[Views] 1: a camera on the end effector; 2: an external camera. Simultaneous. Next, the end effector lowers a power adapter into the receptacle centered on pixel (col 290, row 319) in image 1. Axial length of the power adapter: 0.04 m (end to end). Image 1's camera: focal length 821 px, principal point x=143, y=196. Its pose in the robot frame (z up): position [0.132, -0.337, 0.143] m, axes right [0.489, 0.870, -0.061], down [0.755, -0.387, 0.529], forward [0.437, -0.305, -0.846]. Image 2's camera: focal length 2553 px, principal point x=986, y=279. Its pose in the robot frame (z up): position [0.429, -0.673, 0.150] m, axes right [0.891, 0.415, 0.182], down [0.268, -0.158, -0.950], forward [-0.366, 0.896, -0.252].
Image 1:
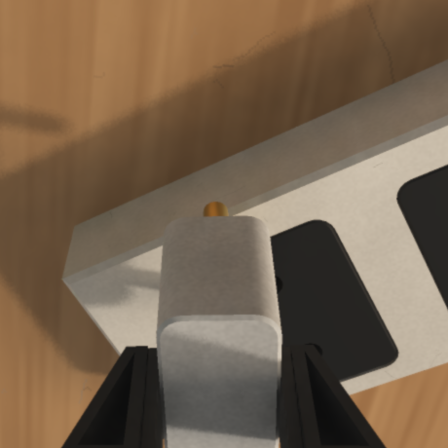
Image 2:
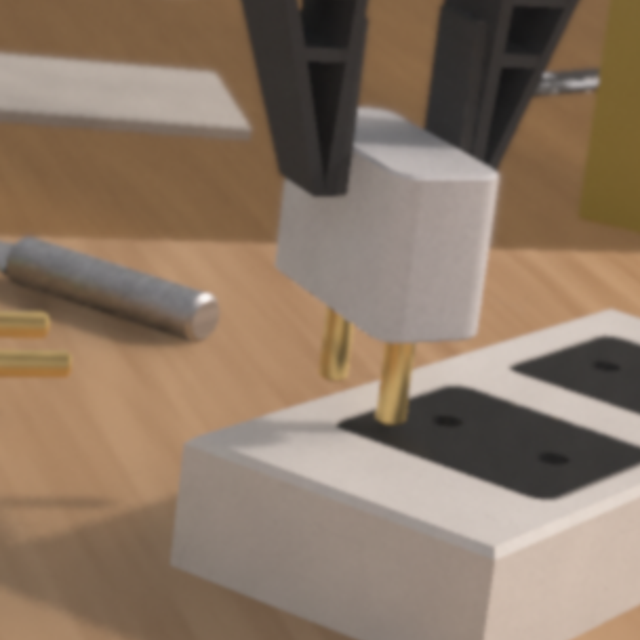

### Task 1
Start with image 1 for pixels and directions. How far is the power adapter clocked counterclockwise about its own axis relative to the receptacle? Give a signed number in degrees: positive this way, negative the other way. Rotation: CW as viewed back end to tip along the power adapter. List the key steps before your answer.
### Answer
Across its tip, its midline runs from x=205, y=254 to x=228, y=253
Matched to the receptacle, that would run from x=206, y=258 to x=226, y=249
So it's rolled about 26° clockwise
Final answer: -26
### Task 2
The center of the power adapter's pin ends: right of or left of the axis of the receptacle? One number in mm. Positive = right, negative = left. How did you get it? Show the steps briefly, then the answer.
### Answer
Tip at x=216, y=253, receptacle at x=290, y=319
Gap along the axis ≈ 1.1 mm
Pushed straight in, it lands at x=216, y=250
Its miss has a component of 67.6 px left
Scale that way ≈ 5.32 px/mm
Offset = 67.6 / 5.32 = 12.7 mm
Final answer: -12.7
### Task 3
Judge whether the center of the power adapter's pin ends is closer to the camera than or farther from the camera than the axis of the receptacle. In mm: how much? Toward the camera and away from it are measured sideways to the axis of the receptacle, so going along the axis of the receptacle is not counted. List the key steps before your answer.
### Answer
Image 1: tip at x=216, y=253, receptacle at x=290, y=319
Image 2: tip at x=360, y=399, receptacle at x=498, y=439
Let g be the gap along the axis, d the offset away from image 1's camera, and s the offset to the right in image 1
s ≈ -12.7 mm
In image 1 it looks -13.3 mm out along the axis: 0.65 g + 0.76 d + 0.05 s = -13.3
In image 2 it looks 3.4 mm out along the axis: 0.94 g - 0.28 d + 0.2 s = 3.4
Solving: g = 1.1 mm, d = -17.6 mm
Final answer: 17.6 mm closer
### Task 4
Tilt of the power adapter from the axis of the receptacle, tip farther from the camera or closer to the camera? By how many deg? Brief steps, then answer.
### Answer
If it were straight, the power adapter would be seen about 36° from end-on
It's seen about 36° from end-on
Its back end leans 36 - 36 = 0°
Final answer: 0 deg
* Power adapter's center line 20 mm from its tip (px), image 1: x=218, y=326
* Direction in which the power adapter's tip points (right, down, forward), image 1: [0.06, -0.53, 0.85]
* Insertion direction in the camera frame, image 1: [0.06, -0.53, 0.85]
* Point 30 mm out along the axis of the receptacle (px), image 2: x=526, y=245
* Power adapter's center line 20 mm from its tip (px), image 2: x=377, y=271
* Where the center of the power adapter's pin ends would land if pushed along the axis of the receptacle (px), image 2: x=360, y=405
